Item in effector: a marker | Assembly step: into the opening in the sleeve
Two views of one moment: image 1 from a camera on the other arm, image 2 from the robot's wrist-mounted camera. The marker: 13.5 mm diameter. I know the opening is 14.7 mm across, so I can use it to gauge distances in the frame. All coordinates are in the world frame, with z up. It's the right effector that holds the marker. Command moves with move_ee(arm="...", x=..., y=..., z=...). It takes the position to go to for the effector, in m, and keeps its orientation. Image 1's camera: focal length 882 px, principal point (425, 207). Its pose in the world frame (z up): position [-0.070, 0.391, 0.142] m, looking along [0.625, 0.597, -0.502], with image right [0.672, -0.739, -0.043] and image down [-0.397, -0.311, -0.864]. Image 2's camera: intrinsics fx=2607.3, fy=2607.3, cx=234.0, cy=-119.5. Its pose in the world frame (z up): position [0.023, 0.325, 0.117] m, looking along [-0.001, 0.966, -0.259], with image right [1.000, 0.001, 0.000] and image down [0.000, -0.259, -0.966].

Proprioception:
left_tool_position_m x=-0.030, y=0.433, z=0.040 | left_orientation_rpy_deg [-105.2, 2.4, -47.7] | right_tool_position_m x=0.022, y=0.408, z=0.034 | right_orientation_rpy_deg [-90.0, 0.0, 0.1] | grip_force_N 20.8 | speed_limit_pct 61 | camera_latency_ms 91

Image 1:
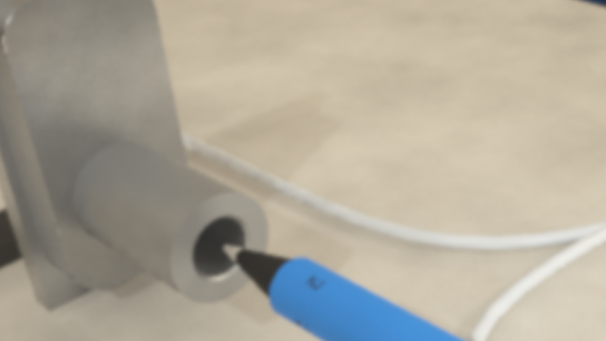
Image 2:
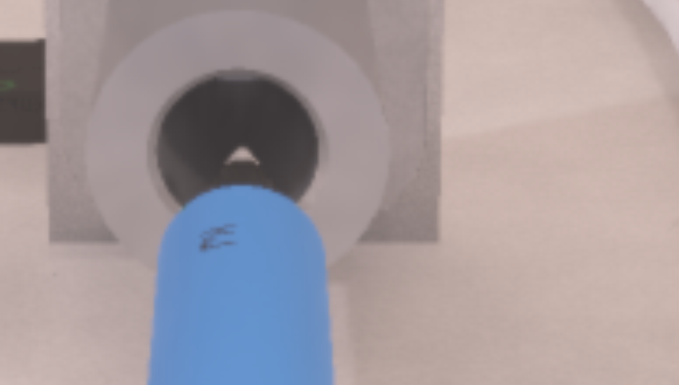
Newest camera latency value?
91 ms
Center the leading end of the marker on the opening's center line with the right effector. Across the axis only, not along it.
move_ee(arm="right", x=0.022, y=0.408, z=0.034)
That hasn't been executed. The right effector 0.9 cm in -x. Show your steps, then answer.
Now at x=0.022, y=0.408, z=0.034
Move by x=-0.009, y=0.000, z=0.000
x: 0.022 - 0.009 = 0.013
y: 0.408 + 0.000 = 0.408
z: 0.034 + 0.000 = 0.034
Final answer: move_ee(arm="right", x=0.013, y=0.408, z=0.034)
